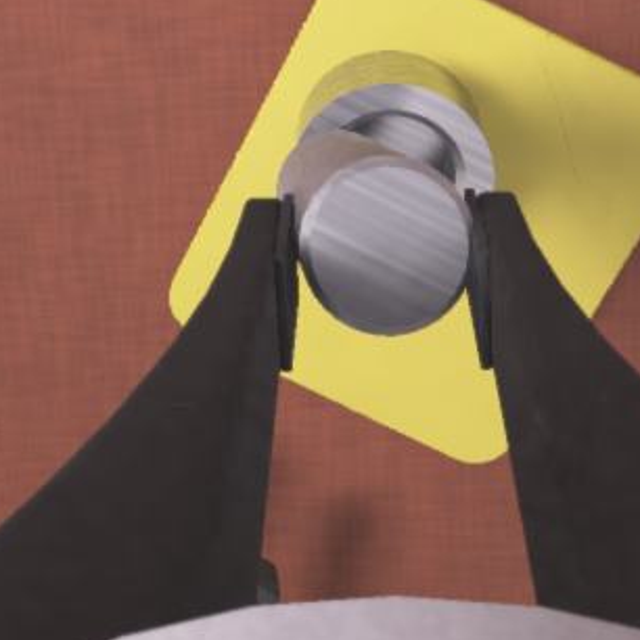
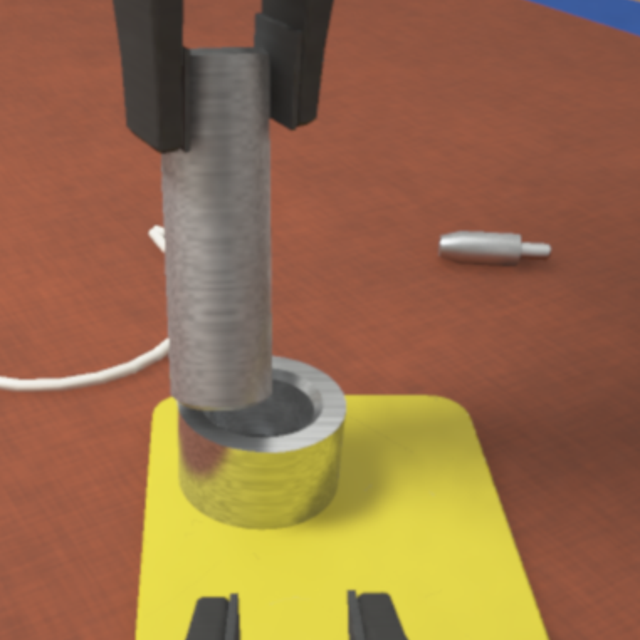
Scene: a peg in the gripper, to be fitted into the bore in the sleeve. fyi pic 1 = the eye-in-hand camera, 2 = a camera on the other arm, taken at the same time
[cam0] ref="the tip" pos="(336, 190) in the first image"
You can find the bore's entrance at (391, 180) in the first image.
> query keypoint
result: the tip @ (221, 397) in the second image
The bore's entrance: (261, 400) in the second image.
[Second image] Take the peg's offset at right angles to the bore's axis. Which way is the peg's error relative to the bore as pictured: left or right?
Left
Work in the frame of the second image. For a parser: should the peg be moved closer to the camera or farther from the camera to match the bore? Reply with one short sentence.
It should be moved farther from the camera.
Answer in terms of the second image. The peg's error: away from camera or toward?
Toward the camera.
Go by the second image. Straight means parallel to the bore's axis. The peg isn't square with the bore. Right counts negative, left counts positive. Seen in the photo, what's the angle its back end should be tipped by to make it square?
-3°
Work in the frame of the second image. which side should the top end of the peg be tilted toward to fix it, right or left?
right
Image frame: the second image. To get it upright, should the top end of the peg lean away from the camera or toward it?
toward
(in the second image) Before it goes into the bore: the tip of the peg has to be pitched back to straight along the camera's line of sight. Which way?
Away from the lens
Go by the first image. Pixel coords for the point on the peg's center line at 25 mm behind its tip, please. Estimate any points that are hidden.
(349, 204)
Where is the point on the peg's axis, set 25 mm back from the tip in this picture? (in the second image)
(218, 291)
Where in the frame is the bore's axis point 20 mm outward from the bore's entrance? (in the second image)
(264, 328)
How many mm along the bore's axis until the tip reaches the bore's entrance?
4 mm
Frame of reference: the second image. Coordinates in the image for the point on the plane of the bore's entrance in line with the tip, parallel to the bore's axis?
(221, 413)
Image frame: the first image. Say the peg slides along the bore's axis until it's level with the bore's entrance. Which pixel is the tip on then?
(336, 181)
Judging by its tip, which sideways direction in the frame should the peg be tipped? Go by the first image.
Right
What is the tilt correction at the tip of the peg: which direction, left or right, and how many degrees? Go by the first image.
Right, 7°
